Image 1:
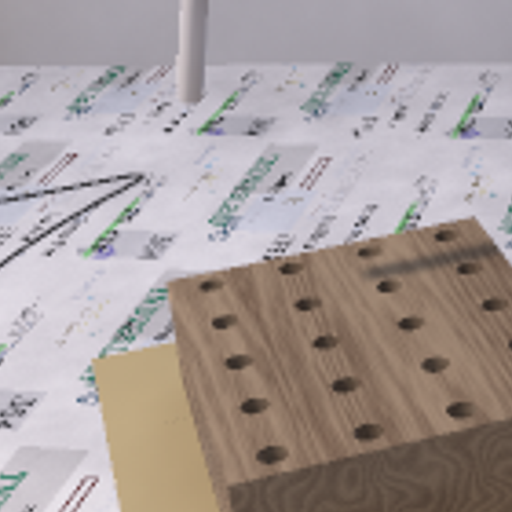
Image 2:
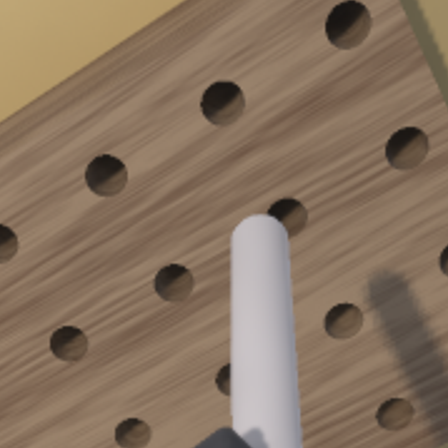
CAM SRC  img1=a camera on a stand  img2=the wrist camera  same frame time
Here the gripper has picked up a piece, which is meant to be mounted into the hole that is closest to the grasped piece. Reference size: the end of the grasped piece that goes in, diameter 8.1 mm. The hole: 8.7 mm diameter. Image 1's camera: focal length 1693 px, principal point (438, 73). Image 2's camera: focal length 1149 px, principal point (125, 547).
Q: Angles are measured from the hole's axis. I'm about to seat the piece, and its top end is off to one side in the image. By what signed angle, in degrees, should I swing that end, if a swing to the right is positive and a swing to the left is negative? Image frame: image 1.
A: -10.0°
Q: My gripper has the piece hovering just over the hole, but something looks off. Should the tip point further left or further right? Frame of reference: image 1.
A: Further right.
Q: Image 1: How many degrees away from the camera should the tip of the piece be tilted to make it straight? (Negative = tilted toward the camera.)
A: -8.3°
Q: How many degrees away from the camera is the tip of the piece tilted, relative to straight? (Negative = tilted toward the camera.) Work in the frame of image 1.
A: 8.3°
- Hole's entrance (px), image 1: (224, 321)
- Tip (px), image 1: (189, 98)
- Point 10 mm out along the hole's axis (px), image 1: (220, 293)
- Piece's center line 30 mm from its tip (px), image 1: (194, 8)
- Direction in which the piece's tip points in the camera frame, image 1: [-0.11, 0.89, 0.45]
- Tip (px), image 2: (259, 237)
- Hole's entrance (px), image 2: (222, 103)
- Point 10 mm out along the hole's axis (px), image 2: (226, 116)
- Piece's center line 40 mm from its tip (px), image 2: (266, 423)
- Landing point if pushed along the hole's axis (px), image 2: (225, 101)
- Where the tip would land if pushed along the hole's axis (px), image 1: (224, 320)
